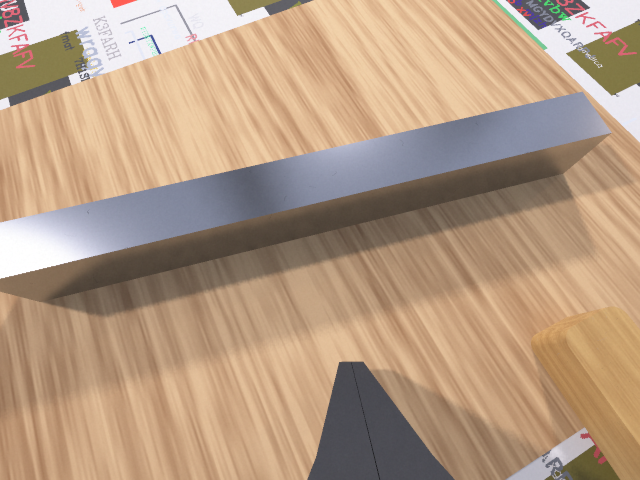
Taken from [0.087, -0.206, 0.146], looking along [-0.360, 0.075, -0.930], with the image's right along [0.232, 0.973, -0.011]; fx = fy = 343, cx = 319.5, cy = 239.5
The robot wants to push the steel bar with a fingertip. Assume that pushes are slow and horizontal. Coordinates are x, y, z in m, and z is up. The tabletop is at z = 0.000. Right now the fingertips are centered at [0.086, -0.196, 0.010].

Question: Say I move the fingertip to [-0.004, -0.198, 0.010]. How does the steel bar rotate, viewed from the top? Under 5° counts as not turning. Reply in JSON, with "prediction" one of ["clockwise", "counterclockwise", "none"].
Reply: {"prediction": "clockwise"}

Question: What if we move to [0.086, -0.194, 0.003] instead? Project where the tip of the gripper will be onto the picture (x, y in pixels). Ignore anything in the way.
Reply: [352, 366]
